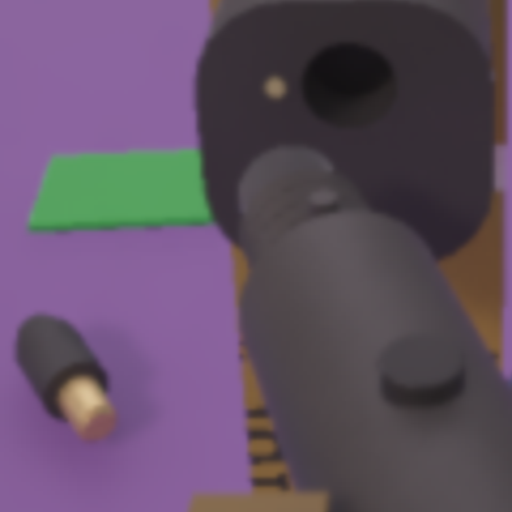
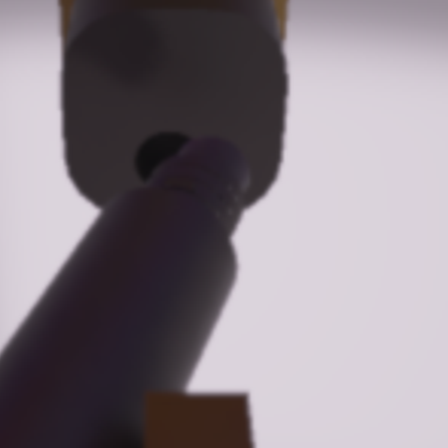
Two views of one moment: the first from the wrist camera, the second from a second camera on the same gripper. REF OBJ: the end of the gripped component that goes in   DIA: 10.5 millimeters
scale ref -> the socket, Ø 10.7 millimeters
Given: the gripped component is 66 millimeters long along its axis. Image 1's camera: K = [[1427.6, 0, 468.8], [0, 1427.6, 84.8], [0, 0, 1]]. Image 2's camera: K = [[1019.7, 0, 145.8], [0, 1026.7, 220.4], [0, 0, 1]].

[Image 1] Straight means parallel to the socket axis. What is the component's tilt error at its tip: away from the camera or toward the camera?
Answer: The tip is off by 4° away from the camera.
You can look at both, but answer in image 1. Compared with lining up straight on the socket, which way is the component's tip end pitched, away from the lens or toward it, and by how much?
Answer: Away from the lens, 4°
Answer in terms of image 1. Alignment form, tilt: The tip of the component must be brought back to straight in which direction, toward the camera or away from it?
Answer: The tip must be brought back 4° toward the camera.
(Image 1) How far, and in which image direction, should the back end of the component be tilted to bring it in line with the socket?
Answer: 18° to the left
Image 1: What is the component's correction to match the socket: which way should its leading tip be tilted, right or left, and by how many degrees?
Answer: Right, 18 degrees
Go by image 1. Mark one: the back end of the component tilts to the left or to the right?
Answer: right
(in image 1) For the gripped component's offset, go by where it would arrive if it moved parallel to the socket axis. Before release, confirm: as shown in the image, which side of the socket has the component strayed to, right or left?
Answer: Left
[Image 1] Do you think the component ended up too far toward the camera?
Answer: No
